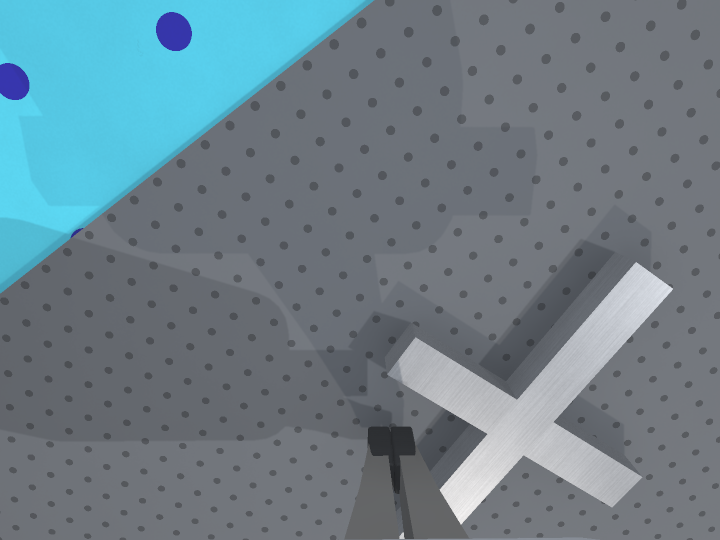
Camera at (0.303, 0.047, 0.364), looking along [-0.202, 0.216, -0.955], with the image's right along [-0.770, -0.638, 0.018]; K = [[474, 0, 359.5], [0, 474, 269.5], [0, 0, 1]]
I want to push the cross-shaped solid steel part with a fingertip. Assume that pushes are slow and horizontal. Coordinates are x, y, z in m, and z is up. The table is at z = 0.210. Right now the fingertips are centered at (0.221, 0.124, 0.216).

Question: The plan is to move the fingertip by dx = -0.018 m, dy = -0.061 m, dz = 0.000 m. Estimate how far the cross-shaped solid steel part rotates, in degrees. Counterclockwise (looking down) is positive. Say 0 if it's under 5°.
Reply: -38
